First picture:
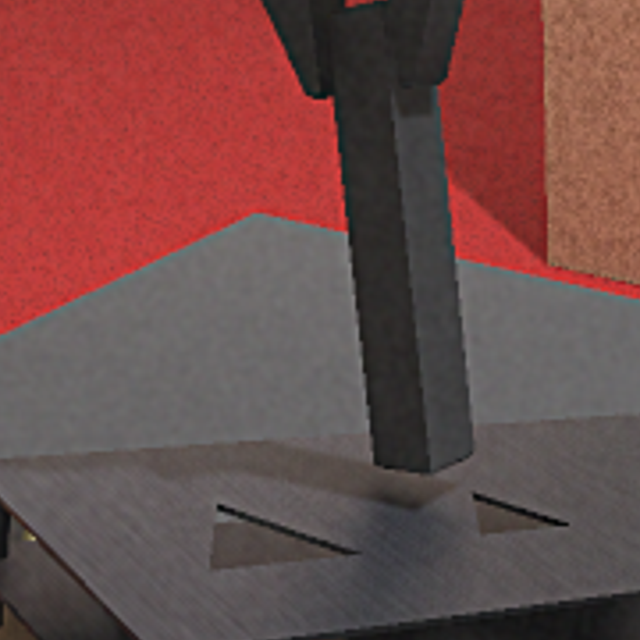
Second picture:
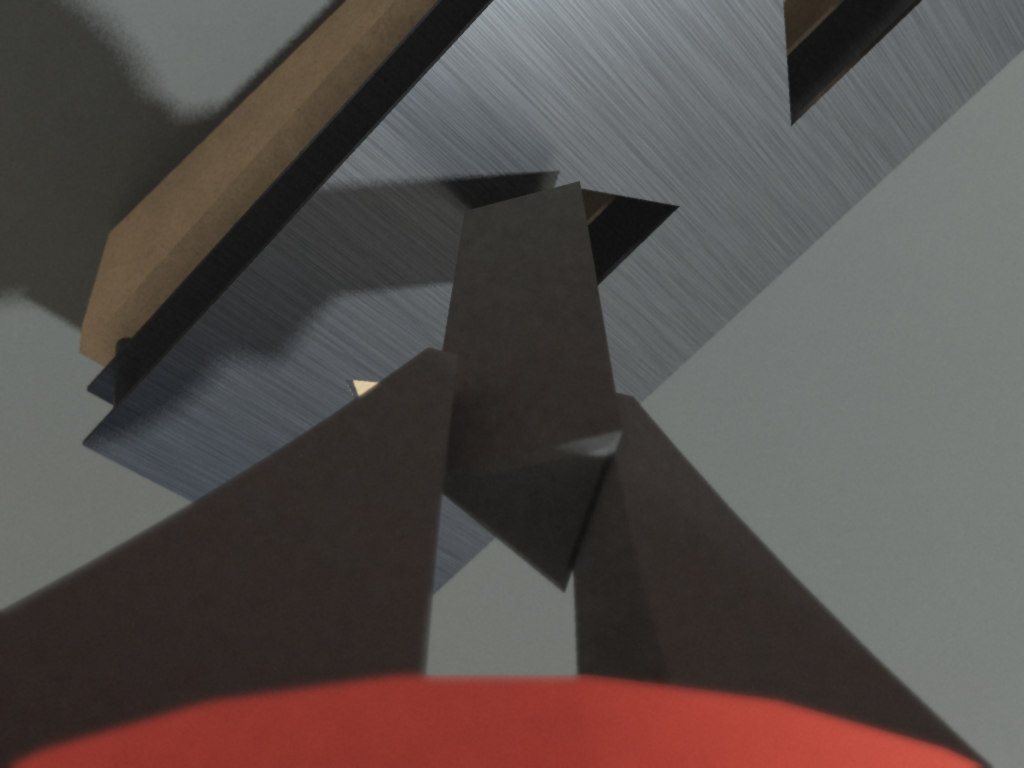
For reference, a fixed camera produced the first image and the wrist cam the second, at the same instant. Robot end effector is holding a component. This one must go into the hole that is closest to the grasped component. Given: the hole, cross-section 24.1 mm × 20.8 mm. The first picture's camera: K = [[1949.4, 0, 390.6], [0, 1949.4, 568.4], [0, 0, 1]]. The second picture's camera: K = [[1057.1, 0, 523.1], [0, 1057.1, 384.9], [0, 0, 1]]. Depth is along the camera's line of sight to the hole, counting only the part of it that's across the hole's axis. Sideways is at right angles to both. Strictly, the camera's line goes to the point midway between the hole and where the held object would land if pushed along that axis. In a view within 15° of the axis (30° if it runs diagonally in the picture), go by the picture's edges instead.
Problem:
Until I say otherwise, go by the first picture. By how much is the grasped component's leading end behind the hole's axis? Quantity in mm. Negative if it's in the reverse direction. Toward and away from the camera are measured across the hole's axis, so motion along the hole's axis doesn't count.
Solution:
+7.4

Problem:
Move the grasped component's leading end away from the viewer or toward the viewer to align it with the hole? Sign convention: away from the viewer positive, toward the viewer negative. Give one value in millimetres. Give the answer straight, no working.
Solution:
-7.4

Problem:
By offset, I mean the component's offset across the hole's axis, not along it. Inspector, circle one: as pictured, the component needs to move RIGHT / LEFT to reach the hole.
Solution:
Right

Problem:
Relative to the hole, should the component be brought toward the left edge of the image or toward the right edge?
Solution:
It should be brought toward the right edge.

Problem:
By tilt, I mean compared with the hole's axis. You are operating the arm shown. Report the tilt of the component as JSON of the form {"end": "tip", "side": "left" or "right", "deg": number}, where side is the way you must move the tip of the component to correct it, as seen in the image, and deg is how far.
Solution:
{"end": "tip", "side": "left", "deg": 15}

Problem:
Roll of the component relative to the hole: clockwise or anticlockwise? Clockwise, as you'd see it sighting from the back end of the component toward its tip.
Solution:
anticlockwise

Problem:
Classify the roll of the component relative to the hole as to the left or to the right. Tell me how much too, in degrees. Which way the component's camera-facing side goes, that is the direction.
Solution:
31 degrees right

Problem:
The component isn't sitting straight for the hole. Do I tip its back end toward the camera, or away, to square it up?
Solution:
Toward

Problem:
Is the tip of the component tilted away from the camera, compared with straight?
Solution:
No
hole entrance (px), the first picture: (508,516)
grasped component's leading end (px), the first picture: (427,467)
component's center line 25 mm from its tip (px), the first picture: (414,350)
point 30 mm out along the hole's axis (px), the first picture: (533,381)
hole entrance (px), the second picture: (615,228)
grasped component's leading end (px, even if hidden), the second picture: (530,226)
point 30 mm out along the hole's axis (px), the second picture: (675,301)
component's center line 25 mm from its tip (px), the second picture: (531,273)
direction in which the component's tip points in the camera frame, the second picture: [0.00, -0.45, 0.89]
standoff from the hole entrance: 5.1 mm
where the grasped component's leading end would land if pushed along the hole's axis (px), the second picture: (523,214)
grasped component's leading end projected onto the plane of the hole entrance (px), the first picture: (423,489)
